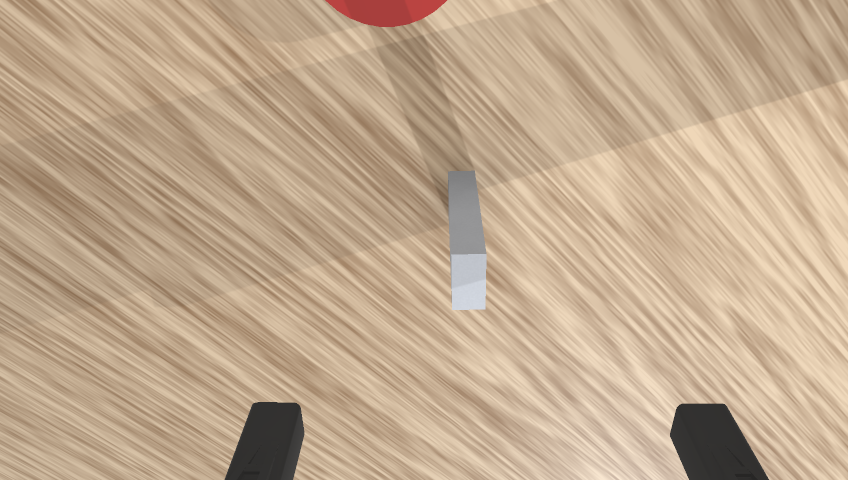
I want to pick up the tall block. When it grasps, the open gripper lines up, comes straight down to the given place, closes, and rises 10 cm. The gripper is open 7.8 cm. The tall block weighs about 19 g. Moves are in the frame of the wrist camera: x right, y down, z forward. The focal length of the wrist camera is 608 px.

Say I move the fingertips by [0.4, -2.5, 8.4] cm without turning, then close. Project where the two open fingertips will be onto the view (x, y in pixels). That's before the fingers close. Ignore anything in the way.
[363, 277] and [586, 276]

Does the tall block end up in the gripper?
No
